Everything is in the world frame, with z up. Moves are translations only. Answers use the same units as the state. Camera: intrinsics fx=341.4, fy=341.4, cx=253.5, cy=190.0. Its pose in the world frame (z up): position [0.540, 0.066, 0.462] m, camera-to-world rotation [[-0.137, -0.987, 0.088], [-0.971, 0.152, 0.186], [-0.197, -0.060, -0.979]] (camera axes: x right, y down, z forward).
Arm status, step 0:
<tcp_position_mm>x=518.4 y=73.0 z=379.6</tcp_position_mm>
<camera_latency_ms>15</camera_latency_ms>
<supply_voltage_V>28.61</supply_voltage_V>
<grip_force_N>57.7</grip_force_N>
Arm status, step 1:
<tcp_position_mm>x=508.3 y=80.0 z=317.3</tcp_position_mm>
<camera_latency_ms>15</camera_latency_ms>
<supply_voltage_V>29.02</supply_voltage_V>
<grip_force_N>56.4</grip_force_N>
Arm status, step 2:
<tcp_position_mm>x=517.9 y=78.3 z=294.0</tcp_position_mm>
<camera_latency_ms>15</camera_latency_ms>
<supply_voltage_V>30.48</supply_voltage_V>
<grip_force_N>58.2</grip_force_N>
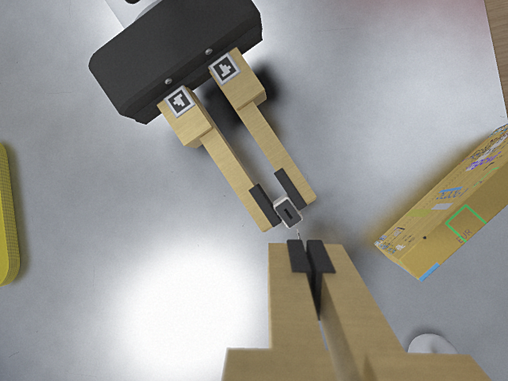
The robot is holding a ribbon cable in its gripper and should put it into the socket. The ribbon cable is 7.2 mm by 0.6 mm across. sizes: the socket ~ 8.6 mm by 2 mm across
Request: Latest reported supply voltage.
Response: 30.48 V
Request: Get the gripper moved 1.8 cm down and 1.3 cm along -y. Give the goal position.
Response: x=517.9 y=65.3 z=276.0
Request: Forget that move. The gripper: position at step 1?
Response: x=508.3 y=80.0 z=317.3
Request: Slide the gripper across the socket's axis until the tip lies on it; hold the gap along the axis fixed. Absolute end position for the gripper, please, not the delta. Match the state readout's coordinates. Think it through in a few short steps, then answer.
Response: Now at x=517.9 y=78.3 z=294.0
Move by x=1.2 y=2.3 z=0.6
x: 517.9 + 1.2 = 519.1
y: 78.3 + 2.3 = 80.6
z: 294.0 + 0.6 = 294.6
Answer: x=519.1 y=80.6 z=294.6
